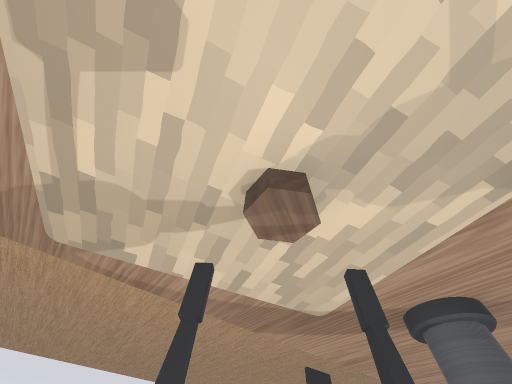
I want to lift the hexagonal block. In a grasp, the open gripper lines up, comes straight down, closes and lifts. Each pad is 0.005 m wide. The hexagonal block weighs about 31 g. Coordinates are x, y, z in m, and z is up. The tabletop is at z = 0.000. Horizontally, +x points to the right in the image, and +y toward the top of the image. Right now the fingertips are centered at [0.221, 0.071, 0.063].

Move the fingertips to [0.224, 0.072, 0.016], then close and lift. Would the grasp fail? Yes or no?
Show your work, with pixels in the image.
Open fingertips: [231, 210] and [329, 214]
Their height above the table: 0.016 m
Way in: clear.
The fingers overlap it by 0.010 m from their tips.
Width at the pads: 0.052 m
Once gripped, the pads press on it about 10° from head-on.
Weight: about 31 g
Center of mass: [281, 206], 0.004 m horizontally from the middle of where it's gripped
The pads can hold that.
Answer: No
